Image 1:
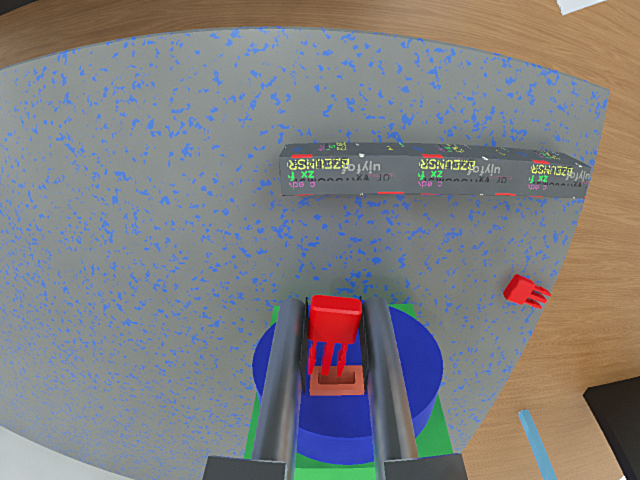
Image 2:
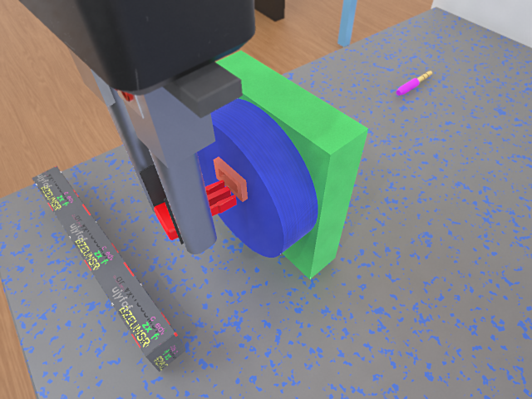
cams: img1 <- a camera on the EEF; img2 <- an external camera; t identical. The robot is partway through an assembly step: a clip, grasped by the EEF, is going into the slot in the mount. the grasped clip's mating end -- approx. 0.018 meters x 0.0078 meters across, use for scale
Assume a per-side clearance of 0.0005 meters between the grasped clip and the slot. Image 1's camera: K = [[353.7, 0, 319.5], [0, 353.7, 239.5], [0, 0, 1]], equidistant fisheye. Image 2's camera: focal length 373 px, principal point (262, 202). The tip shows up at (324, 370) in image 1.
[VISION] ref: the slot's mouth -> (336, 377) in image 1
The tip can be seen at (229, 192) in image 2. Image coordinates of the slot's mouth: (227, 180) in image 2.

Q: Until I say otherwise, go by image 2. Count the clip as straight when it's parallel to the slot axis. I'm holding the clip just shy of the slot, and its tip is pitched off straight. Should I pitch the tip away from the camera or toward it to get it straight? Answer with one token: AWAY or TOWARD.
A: AWAY
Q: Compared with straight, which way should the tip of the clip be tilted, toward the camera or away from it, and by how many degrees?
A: Away from the camera, 4.3°
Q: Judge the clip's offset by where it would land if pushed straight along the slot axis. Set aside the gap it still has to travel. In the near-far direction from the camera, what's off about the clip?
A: It's too near the camera.
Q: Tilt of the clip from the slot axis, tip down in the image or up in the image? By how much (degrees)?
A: down, 7.2 degrees
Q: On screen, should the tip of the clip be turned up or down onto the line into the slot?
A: up
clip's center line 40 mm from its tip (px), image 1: (335, 310)
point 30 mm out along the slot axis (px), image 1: (336, 335)
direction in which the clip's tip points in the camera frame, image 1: [-0.11, 0.87, 0.47]
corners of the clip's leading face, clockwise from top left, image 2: (222, 179), (235, 196), (236, 204), (223, 187)
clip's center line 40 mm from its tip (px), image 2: (168, 220)
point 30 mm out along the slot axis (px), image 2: (187, 206)
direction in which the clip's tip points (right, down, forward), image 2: [0.84, -0.42, 0.33]
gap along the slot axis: 3.7 mm
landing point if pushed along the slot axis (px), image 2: (234, 188)
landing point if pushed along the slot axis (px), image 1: (324, 374)
